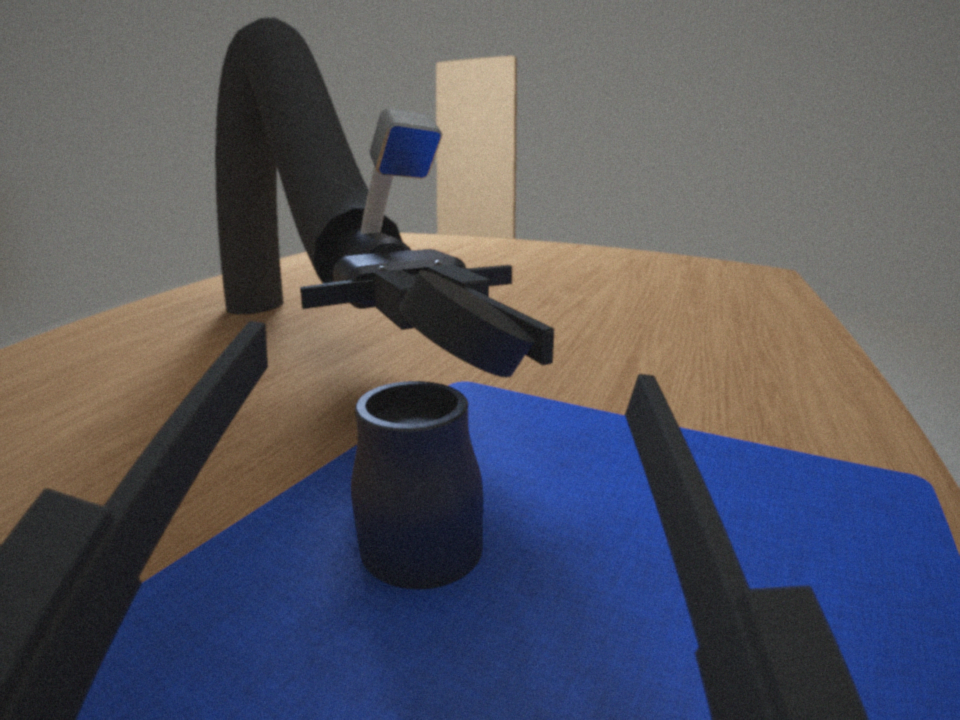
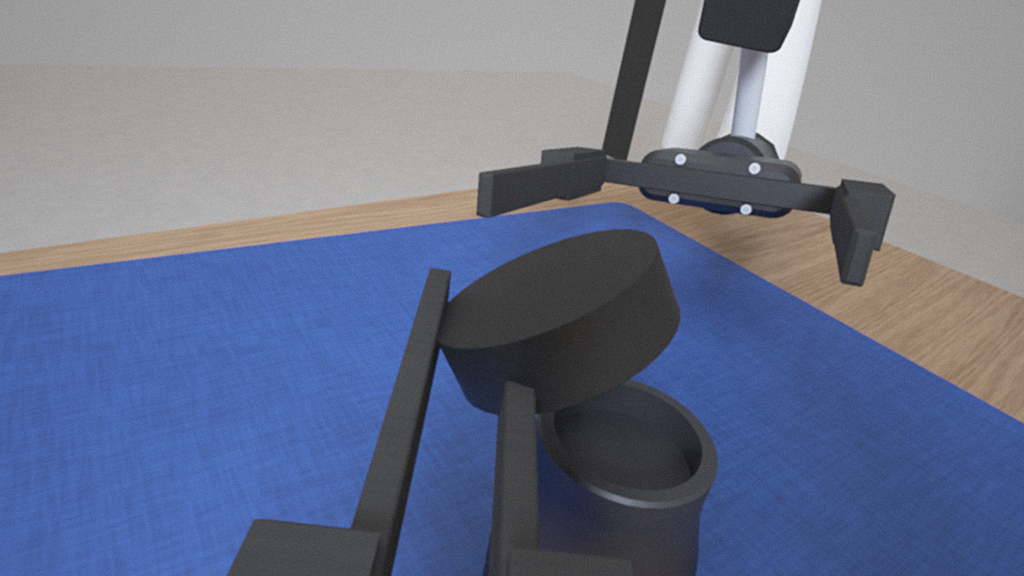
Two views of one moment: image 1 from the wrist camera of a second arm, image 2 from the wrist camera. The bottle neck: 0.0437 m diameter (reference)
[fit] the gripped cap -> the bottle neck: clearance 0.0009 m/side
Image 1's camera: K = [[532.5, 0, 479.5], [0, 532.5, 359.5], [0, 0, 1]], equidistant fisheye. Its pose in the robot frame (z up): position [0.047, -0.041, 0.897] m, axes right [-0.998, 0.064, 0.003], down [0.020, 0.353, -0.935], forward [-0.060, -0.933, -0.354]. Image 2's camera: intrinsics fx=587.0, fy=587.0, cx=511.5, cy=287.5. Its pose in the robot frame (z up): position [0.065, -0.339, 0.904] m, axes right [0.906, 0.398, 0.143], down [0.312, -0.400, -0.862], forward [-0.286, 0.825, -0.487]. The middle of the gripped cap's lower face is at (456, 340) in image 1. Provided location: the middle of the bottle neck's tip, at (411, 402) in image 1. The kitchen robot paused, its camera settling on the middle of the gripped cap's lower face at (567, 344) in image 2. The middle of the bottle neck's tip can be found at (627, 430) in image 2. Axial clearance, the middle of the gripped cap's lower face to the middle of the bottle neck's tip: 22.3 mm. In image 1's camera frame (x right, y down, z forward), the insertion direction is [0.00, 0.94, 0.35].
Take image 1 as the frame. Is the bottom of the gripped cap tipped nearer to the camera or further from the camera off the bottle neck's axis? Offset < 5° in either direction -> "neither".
neither
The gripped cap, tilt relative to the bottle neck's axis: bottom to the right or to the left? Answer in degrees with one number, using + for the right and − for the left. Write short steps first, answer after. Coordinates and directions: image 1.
Bottom at (456, 340)
10 mm back along its center line: (469, 318)
If it were straight, that would be at (455, 314)
The difference has a component of 14.1 px to the right
At about 2.67 px/mm, that's 14.1 / 2.67 = 5.3 mm
Its top leans asin(5.3 / 10) = 32° that way, so its bottom points to the left
=> -32
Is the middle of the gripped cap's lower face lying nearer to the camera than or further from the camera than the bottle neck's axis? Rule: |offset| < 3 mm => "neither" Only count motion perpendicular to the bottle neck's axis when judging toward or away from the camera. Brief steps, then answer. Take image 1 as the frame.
Image 1: bottom at (456, 340), bottle neck at (411, 402)
Image 2: bottom at (567, 344), bottle neck at (627, 430)
Let g be the gap along the axis, d the offset away from image 1's camera, and s the offset to the right in image 1
s ≈ 17.7 mm
In image 1 it looks 22.5 mm out along the axis: 0.91 g + 0.42 d - 0.02 s = 22.5
In image 2 it looks 13.2 mm out along the axis: 0.77 g - 0.64 d + 0.01 s = 13.2
Solving: g = 22.2 mm, d = 6.3 mm
=> Further
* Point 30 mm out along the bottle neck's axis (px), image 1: (407, 327)
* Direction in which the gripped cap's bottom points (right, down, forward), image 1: [-0.52, 0.83, 0.20]
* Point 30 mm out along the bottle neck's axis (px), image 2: (660, 327)
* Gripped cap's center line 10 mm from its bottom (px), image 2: (550, 305)
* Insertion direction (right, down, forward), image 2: [-0.14, 0.86, 0.49]
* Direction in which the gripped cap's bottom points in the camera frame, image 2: [0.38, 0.87, 0.32]
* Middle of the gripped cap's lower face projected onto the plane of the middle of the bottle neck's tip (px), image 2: (549, 420)
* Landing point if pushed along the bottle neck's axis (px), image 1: (456, 393)
